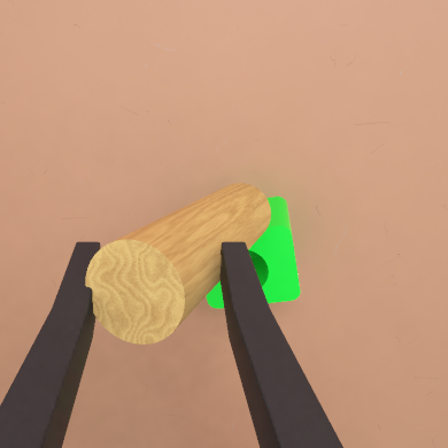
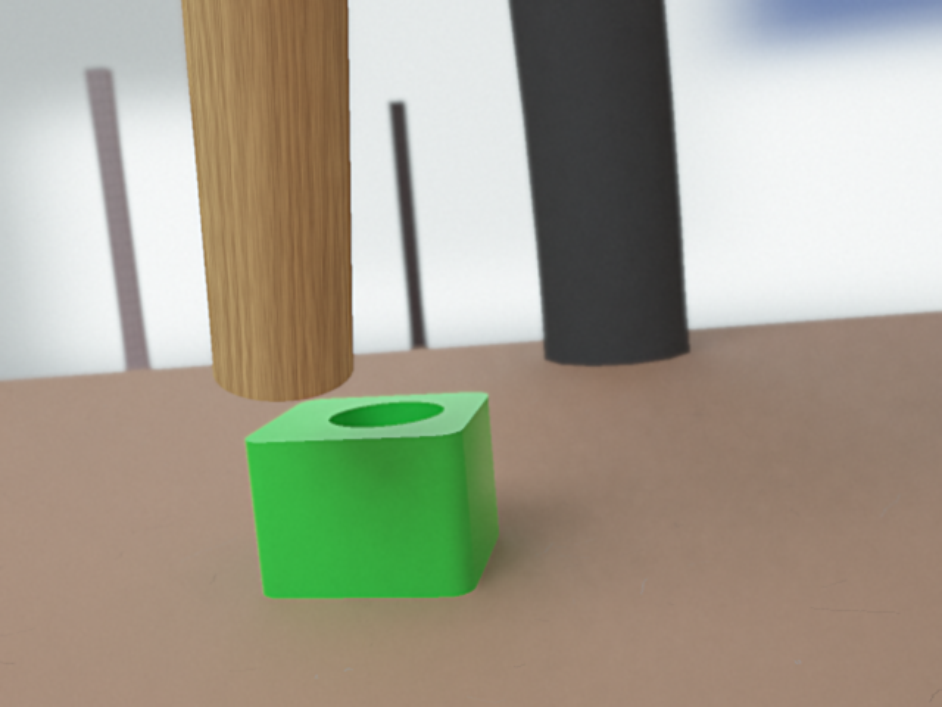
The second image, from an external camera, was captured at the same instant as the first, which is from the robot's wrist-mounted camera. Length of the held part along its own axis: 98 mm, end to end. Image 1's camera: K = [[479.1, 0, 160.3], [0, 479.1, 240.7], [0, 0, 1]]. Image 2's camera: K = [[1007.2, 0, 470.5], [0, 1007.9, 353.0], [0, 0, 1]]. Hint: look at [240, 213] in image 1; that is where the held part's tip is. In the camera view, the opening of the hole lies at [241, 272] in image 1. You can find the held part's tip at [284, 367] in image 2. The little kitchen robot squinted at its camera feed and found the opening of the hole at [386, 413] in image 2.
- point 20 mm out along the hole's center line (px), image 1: [240, 296]
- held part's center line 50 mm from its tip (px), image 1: [201, 242]
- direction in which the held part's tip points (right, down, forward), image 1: [0.39, -0.23, 0.89]
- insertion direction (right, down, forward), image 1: [0.17, -0.48, 0.86]
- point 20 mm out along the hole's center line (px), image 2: [377, 321]
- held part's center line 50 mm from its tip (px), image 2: [269, 78]
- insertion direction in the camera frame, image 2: [0.08, 0.98, 0.15]
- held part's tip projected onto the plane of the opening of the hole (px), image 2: [295, 463]
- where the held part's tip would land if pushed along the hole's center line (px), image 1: [241, 195]
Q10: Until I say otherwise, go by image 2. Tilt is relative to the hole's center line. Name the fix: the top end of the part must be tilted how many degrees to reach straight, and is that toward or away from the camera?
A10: 19 degrees away from the camera
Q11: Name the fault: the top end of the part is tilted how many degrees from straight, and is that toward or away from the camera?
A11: 19 degrees toward the camera
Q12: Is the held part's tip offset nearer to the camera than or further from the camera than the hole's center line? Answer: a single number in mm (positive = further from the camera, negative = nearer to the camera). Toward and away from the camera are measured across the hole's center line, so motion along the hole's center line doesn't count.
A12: -34.4
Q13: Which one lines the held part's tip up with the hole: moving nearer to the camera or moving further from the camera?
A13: further
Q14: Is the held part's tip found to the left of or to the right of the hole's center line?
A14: left
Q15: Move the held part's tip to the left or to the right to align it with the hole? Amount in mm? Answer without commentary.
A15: right, 18.6 mm
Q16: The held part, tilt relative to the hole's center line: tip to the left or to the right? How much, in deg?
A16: left, 4°
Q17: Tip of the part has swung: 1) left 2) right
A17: 1
